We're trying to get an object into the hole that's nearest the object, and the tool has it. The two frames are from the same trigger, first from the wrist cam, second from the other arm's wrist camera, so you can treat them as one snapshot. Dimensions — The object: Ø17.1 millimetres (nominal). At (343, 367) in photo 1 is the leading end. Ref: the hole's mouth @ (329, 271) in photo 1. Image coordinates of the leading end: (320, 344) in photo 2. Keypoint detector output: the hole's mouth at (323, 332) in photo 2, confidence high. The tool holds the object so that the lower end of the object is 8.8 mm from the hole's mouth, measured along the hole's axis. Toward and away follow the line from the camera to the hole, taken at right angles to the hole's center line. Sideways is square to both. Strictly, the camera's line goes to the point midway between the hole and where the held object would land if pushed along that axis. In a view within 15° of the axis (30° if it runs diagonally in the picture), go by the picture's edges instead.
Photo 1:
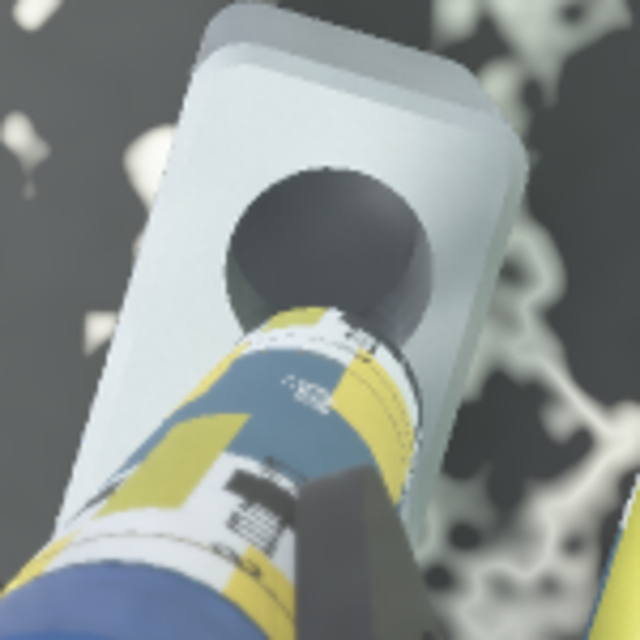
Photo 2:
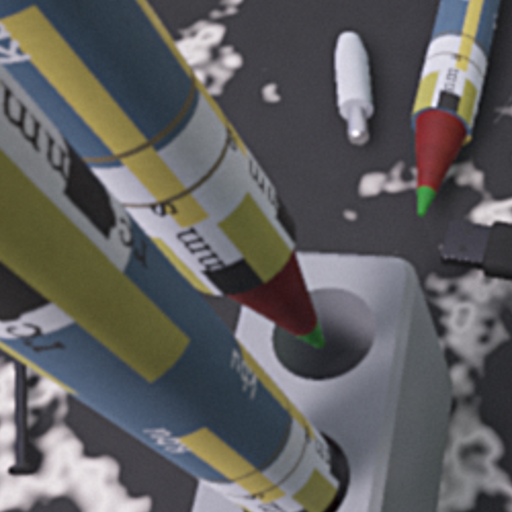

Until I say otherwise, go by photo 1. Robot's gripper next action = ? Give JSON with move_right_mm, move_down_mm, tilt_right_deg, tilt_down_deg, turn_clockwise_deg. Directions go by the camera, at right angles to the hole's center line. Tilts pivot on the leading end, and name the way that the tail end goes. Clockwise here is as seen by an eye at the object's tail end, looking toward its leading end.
{"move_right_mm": -1.1, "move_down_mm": -7.2, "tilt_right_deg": 6, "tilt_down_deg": 5, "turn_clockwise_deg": 0}
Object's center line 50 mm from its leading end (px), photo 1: (291, 458)
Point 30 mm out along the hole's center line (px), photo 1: (337, 335)
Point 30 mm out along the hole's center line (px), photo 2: (268, 244)
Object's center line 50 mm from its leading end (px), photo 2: (153, 140)
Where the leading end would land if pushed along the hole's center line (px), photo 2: (334, 365)
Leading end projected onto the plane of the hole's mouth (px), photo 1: (341, 347)
